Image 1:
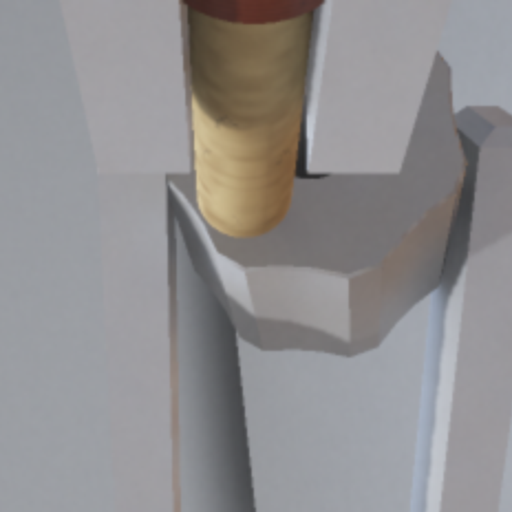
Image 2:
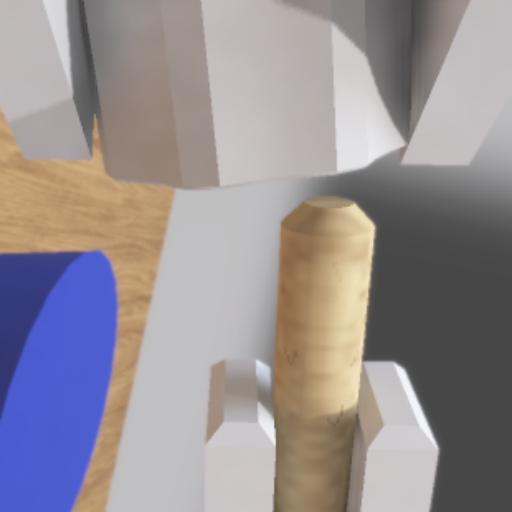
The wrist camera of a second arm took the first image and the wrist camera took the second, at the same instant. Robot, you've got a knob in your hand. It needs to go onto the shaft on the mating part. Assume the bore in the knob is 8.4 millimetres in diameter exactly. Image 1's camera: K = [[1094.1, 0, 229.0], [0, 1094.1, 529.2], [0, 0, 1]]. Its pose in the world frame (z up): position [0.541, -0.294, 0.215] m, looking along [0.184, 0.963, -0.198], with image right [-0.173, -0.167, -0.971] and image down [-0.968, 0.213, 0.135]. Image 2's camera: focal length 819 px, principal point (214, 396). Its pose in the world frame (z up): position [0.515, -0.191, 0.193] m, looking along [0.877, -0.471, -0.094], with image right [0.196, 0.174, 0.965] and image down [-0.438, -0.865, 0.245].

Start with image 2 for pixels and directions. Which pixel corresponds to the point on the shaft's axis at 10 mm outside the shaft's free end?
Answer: (338, 77)
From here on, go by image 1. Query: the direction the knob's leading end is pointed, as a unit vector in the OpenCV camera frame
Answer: [-0.11, -0.18, -0.98]
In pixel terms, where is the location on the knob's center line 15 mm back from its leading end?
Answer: (317, 213)
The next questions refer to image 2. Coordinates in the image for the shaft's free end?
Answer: (329, 202)
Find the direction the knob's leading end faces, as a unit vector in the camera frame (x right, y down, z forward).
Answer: [0.11, 0.89, 0.44]
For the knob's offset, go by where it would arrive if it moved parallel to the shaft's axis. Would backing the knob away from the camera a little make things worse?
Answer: Yes
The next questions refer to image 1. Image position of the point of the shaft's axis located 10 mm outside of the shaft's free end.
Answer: (242, 254)
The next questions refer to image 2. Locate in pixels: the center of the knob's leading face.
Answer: (255, 154)
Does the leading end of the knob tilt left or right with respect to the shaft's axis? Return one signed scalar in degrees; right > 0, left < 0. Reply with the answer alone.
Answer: 6.6
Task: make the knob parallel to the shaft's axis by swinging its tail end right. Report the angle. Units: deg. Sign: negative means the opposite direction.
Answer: 6.6
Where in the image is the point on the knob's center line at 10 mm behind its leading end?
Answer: (246, 38)
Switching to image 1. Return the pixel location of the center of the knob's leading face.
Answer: (311, 136)
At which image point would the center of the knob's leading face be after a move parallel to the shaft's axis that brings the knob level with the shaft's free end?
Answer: (313, 121)
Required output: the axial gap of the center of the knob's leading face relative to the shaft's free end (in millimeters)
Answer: 2.5
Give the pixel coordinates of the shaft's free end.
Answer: (244, 204)
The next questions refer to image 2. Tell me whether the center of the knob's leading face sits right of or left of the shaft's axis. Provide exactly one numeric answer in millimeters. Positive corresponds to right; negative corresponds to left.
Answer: -6.7
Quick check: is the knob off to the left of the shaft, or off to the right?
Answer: It's off to the left.
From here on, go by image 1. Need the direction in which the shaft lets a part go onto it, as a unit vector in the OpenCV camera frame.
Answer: [0.00, -0.19, -0.98]
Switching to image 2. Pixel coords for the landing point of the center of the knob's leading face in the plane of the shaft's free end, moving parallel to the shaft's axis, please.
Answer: (254, 181)
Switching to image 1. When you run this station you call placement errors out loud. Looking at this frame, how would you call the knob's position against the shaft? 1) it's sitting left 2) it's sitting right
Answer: 2
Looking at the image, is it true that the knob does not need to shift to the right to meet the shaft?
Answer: Yes
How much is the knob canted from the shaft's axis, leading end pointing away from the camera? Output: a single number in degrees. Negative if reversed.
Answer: -0.8
